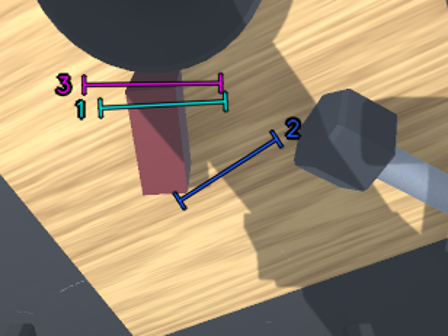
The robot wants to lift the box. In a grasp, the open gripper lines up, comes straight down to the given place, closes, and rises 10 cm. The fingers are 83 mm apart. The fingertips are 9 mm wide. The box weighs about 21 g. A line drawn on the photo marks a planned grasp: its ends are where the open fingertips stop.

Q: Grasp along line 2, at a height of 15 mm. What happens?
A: The fingers miss it, and close on air.
